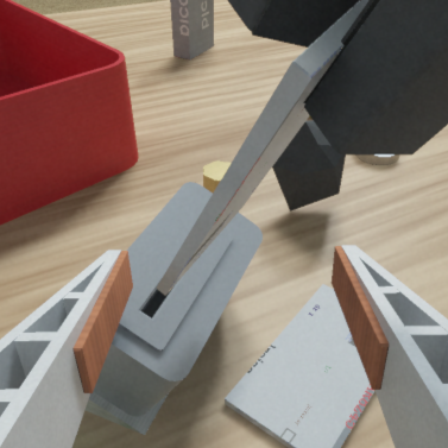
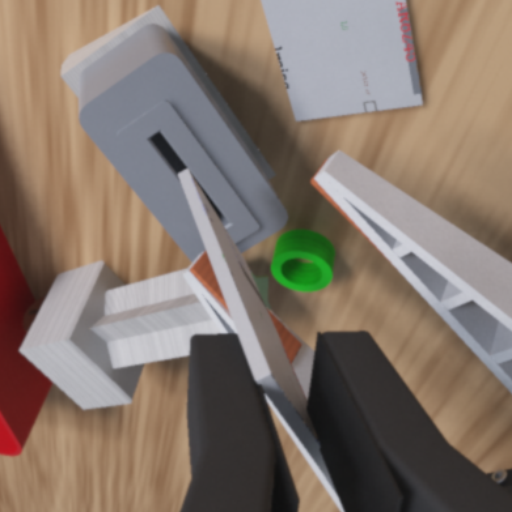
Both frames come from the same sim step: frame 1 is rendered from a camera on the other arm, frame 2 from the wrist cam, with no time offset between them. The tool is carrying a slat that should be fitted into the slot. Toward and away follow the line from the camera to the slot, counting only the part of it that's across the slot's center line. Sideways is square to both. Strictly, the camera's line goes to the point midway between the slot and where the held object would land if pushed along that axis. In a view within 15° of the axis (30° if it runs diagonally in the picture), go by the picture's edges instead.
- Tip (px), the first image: (203, 244)
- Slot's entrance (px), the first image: (178, 269)
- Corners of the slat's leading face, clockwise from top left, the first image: (234, 200), (242, 207), (165, 296), (155, 288)
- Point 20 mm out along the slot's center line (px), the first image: (206, 229)
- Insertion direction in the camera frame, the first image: [-0.44, 0.49, 0.75]
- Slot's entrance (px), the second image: (191, 183)
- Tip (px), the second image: (213, 218)
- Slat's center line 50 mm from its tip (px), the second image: (273, 364)
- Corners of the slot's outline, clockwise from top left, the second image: (149, 139), (160, 132), (230, 224), (219, 230)
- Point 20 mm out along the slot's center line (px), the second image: (203, 217)
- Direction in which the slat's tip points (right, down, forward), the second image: [-0.12, -0.53, 0.84]
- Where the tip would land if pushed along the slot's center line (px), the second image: (201, 188)
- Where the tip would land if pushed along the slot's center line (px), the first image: (178, 279)
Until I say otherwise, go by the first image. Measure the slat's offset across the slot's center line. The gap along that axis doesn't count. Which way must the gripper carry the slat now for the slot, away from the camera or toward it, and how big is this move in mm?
Away from the camera, 3.2 mm.
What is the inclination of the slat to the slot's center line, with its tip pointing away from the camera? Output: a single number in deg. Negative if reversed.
8
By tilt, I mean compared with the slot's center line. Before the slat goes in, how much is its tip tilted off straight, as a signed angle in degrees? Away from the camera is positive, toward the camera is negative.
+8°
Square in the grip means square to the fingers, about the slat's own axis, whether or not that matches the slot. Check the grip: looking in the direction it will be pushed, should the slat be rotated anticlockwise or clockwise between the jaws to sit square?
It should be rotated clockwise between the jaws.
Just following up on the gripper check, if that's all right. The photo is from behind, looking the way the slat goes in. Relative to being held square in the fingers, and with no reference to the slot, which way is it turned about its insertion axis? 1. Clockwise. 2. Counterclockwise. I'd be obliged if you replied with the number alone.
2
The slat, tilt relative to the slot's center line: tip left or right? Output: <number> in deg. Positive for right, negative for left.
1
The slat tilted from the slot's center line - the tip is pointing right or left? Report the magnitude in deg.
Right, 1°
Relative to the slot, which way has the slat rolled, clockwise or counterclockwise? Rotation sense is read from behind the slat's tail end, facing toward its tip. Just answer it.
Clockwise
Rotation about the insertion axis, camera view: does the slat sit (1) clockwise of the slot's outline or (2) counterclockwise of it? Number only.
1
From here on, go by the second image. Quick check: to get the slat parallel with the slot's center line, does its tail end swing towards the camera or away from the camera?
Towards
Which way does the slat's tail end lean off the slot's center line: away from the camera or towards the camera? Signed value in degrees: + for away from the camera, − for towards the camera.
8
